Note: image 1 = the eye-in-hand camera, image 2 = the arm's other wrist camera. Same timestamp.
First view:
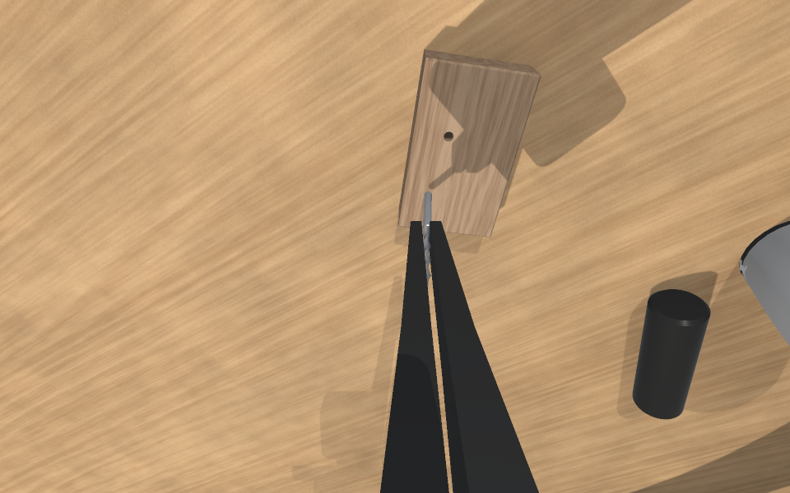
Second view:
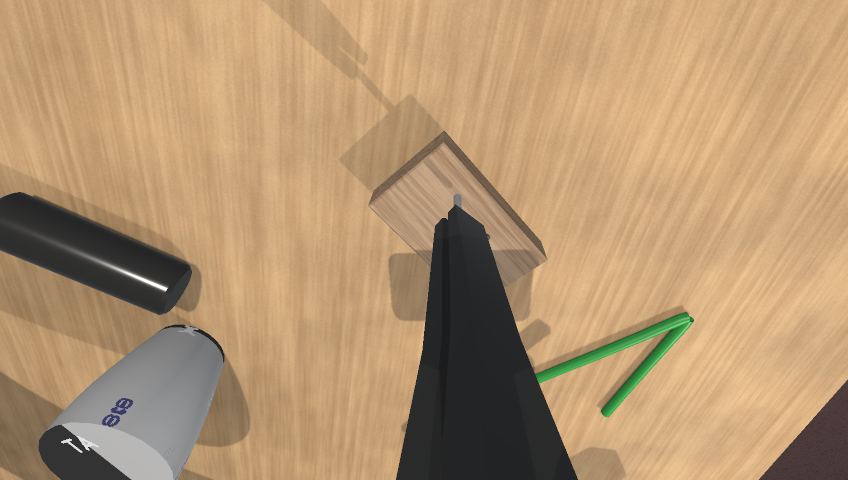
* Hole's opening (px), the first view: [448, 136]
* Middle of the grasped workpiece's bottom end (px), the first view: [428, 194]
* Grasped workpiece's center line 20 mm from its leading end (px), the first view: [427, 220]
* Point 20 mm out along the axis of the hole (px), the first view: [453, 155]
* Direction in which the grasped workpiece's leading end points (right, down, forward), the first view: [0.07, -0.61, 0.79]
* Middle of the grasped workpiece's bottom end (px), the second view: [457, 197]
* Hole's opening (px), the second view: [485, 237]
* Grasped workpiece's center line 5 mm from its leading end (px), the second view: [457, 201]
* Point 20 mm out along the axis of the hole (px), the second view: [488, 261]
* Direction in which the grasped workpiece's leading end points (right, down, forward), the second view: [0.05, -0.42, 0.91]
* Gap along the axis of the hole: 3.9 mm
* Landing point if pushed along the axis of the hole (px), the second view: [457, 193]
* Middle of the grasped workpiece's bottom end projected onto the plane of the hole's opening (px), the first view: [427, 190]

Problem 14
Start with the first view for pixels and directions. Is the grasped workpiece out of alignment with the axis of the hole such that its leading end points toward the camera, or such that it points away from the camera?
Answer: Toward

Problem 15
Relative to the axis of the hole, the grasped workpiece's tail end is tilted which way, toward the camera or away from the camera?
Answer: Away

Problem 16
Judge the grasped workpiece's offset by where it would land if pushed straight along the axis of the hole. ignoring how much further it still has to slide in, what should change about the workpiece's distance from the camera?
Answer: make it closer

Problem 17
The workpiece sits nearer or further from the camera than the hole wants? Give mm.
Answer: Further, 21.8 mm.

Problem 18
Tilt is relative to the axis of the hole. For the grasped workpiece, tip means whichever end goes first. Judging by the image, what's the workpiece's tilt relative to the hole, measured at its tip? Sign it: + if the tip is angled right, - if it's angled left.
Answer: 4°

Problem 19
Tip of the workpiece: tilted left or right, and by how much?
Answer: Right by 4°

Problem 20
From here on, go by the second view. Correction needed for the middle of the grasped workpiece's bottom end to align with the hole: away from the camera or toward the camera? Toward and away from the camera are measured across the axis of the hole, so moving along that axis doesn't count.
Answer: Away

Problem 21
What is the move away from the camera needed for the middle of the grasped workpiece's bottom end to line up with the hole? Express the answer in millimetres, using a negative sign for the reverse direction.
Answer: 22.8

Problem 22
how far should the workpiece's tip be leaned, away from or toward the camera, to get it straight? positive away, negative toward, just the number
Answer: -5°

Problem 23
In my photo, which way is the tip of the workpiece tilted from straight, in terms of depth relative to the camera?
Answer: Away from the camera
